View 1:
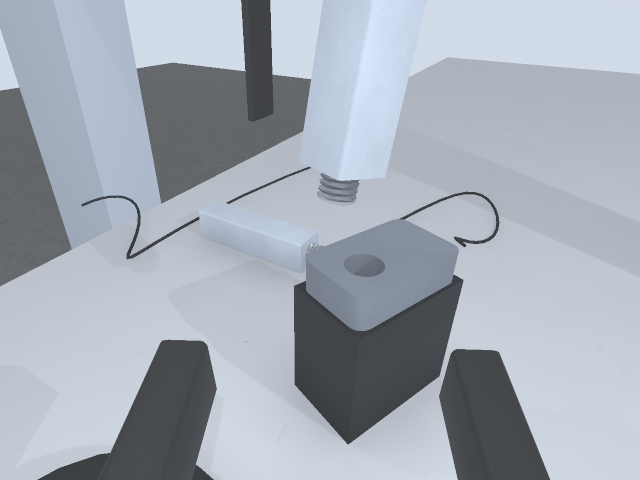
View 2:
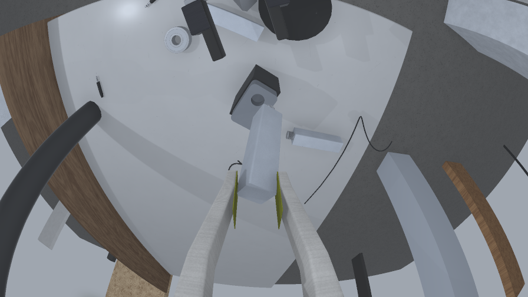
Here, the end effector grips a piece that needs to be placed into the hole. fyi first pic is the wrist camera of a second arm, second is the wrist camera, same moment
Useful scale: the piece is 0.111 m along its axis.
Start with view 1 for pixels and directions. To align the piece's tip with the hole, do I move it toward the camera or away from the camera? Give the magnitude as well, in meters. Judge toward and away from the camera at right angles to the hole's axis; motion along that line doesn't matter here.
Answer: Toward, 0.003 m
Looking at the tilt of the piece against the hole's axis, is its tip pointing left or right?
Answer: Left
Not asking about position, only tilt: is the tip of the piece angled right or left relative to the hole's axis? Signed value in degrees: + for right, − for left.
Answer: -7.2
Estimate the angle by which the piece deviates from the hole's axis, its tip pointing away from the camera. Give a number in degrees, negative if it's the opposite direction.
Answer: -7.8
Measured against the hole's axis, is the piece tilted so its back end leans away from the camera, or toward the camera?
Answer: Away
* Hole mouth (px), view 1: [364, 264]
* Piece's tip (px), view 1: [336, 198]
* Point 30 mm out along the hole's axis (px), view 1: [370, 200]
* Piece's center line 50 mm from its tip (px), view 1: [362, 64]
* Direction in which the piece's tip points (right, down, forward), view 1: [-0.17, 0.90, 0.39]
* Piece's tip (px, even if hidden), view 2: [268, 109]
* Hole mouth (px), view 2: [257, 100]
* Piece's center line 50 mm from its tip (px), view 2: [263, 139]
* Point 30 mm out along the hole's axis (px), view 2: [256, 110]
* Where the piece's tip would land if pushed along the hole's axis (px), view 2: [268, 99]
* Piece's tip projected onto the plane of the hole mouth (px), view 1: [332, 258]
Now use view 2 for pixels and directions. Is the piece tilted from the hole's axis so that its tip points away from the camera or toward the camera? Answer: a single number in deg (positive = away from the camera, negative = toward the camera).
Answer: -9.5
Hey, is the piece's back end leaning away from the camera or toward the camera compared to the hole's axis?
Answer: Away
